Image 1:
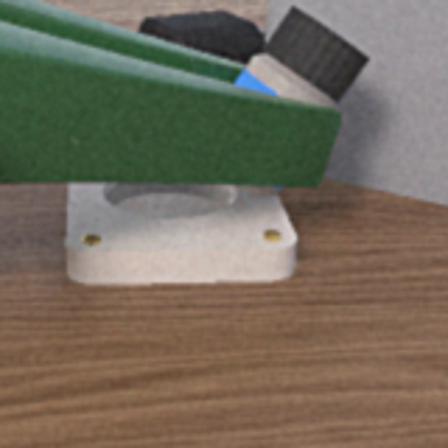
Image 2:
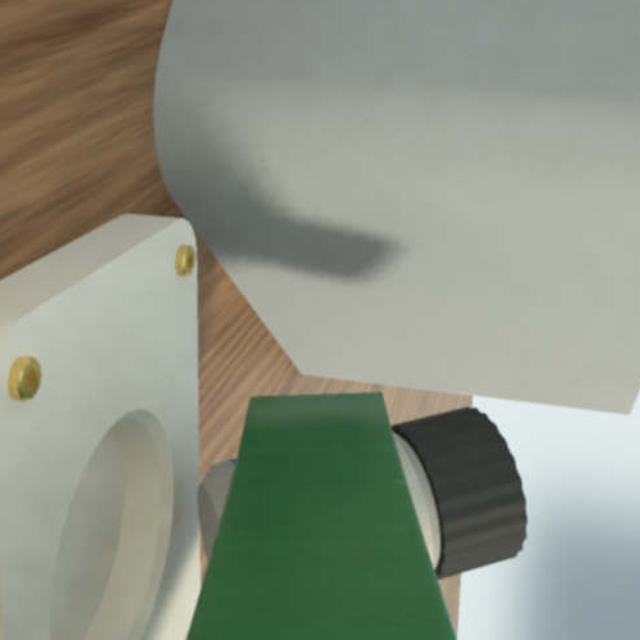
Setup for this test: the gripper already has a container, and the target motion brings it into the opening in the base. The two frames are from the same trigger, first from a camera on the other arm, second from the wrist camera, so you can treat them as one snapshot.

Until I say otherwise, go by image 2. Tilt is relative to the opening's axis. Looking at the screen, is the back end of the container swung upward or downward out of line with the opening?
upward
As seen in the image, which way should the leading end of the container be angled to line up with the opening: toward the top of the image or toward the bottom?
top
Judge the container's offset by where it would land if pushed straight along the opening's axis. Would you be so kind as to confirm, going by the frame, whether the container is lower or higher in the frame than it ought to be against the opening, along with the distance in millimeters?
Higher, 1.5 mm
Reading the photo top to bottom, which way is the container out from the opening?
Toward the top
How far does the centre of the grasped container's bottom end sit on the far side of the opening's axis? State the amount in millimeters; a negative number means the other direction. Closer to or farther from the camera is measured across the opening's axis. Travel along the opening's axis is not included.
15.5
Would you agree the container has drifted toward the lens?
No
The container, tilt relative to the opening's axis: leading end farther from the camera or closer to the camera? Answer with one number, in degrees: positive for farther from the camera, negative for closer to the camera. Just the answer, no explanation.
-26.2
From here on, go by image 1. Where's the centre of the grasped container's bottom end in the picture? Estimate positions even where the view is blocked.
(230, 175)
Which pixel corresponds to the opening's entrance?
(169, 191)
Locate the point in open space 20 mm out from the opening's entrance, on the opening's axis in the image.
(170, 112)
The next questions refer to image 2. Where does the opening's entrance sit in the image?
(120, 550)
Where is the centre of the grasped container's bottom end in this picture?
(215, 554)
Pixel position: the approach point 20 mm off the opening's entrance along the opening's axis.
(285, 580)
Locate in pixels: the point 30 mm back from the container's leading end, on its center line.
(426, 498)
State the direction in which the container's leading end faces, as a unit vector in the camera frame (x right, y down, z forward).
[-0.94, 0.17, -0.29]
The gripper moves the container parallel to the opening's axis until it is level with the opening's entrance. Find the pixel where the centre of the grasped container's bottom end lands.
(166, 546)
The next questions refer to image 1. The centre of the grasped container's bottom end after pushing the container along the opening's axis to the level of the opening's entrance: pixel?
(229, 202)
